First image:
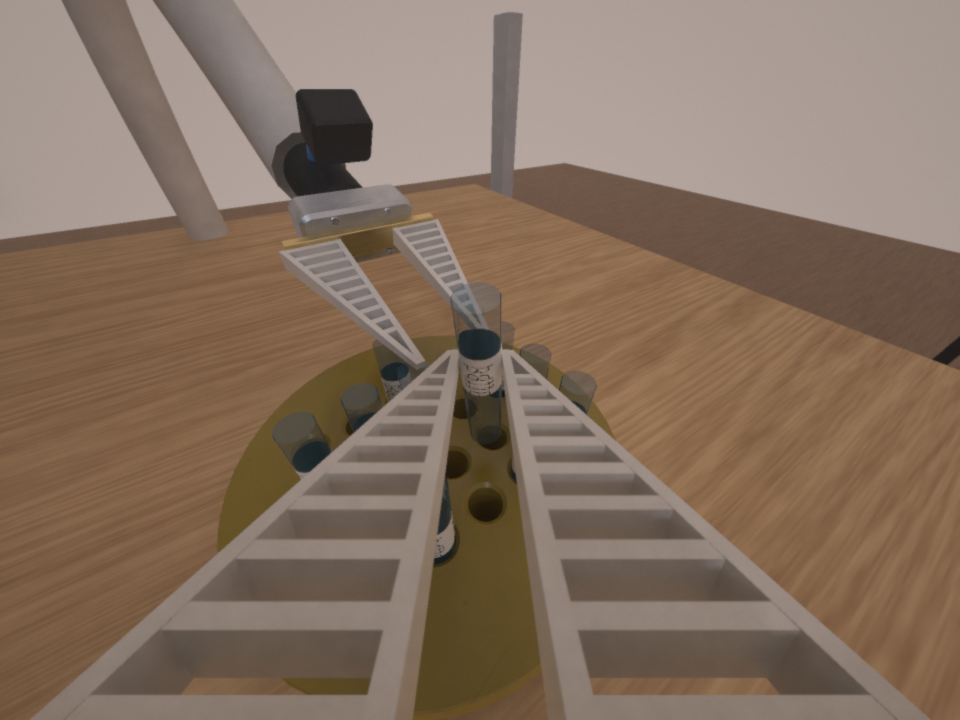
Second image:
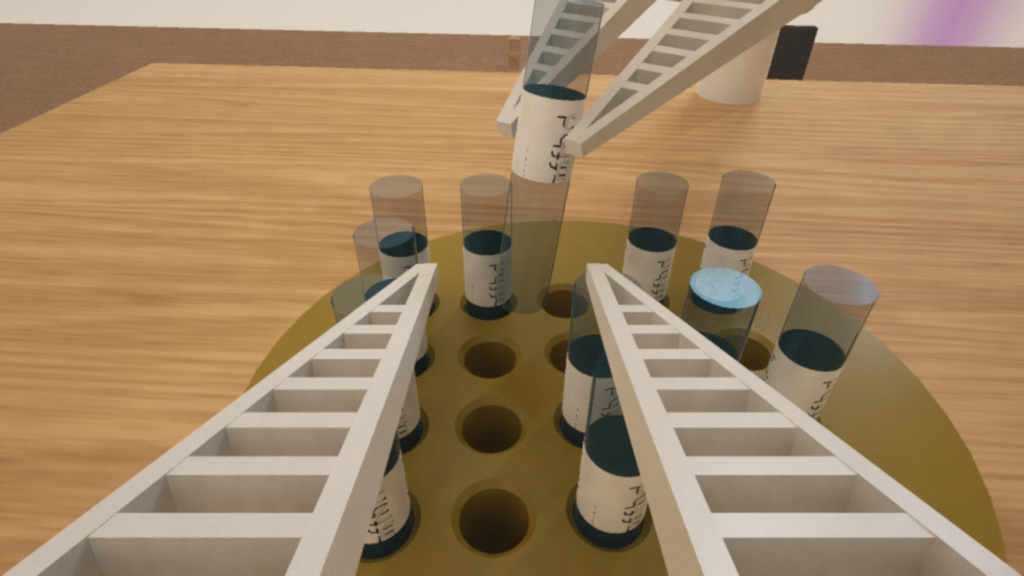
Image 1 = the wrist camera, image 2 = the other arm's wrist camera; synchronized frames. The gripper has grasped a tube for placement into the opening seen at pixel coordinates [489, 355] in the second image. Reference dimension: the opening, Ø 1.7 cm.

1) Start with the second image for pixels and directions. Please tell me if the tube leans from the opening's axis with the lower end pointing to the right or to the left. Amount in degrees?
left, 7°
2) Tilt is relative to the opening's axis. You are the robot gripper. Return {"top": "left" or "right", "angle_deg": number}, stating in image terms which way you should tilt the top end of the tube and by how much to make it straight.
{"top": "left", "angle_deg": 7}
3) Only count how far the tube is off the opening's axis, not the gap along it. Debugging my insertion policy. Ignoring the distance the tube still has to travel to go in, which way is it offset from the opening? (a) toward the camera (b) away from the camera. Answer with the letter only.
b
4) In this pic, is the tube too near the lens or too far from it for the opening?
Too far
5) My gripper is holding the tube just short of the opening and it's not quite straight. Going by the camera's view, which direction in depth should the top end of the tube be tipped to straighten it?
Toward the camera
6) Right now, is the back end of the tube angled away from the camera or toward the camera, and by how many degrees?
Away from the camera, 5 degrees
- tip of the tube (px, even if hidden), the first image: [485, 430]
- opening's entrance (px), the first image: [492, 435]
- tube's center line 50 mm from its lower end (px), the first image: [480, 366]
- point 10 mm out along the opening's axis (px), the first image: [492, 424]
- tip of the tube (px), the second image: [520, 300]
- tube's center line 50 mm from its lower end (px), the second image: [546, 141]
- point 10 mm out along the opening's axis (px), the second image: [489, 331]
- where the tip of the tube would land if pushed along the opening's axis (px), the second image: [519, 343]
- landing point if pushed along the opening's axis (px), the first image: [485, 450]
